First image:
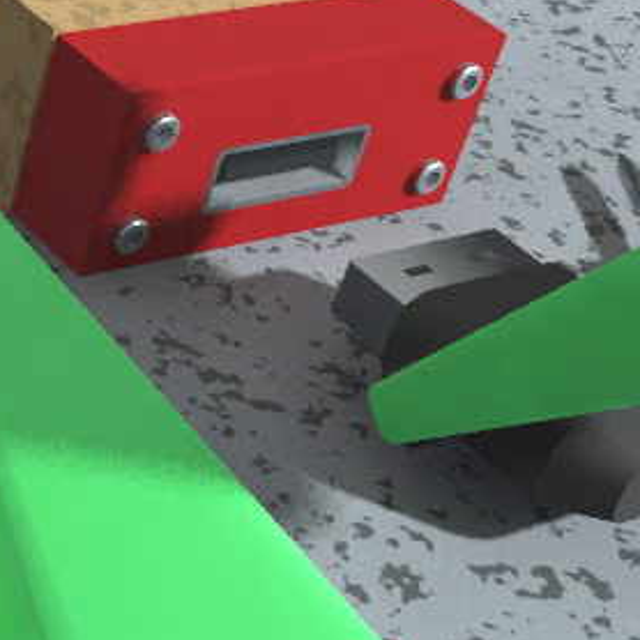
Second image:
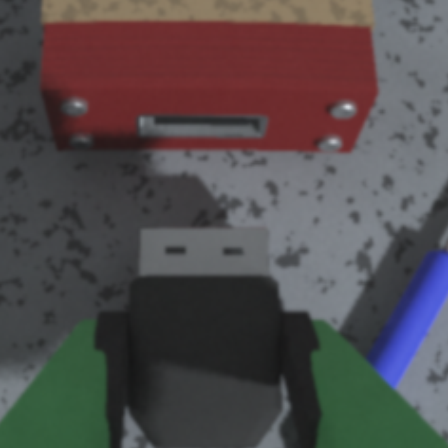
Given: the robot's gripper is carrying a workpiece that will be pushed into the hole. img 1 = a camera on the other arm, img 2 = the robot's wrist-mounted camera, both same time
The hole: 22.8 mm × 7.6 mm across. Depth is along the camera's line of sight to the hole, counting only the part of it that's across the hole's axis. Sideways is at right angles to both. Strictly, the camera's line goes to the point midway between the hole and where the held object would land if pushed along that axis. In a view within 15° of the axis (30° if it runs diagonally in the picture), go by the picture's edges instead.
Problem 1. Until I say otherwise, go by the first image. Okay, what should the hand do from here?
It's lined up and straight, so guide it straight in.
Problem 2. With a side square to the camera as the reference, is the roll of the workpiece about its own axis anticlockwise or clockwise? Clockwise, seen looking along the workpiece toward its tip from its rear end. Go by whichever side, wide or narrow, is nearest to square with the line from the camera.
anticlockwise
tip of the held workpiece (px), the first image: [412, 268]
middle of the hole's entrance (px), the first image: [287, 168]
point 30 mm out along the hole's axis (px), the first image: [463, 309]
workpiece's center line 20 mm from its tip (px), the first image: [543, 373]
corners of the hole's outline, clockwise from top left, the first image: [223, 155], [365, 129], [347, 181], [206, 208]
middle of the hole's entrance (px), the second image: [201, 126]
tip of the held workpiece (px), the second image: [203, 234]
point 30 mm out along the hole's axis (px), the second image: [203, 277]
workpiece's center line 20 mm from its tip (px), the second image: [204, 343]
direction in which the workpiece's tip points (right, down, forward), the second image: [0.00, -0.97, 0.23]
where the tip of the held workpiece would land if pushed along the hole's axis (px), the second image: [201, 126]
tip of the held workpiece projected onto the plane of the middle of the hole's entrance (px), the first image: [287, 168]
